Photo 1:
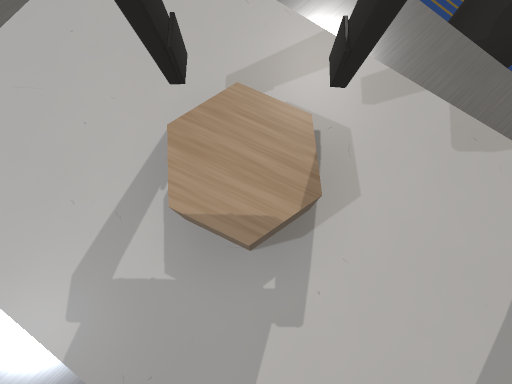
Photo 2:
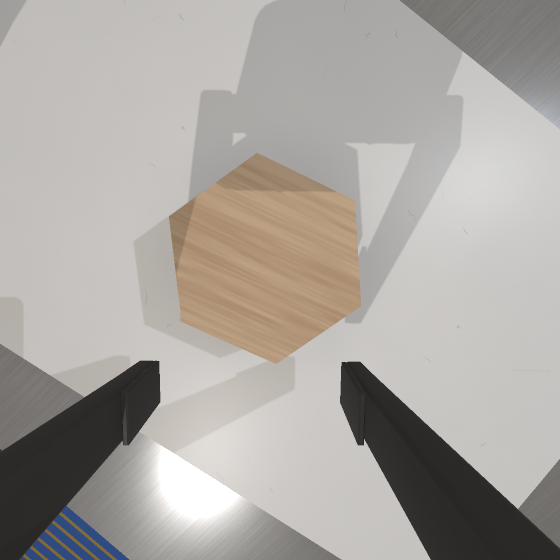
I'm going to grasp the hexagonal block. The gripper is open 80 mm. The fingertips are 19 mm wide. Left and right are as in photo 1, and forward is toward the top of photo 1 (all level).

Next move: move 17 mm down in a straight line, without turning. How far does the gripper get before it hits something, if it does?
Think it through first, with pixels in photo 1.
Path of the gripper's tip: (257, 70) to (257, 87)
Height above the table: 38 mm to 22 mm
Nothing is in the way.
Answer: All the way
